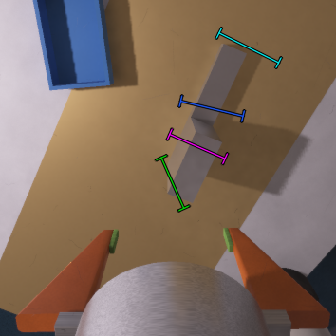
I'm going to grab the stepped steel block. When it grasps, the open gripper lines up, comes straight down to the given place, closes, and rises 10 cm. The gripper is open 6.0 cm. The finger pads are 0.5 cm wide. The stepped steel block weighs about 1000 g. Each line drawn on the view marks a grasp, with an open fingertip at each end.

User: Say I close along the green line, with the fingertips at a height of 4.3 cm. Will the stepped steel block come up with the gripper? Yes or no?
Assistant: No
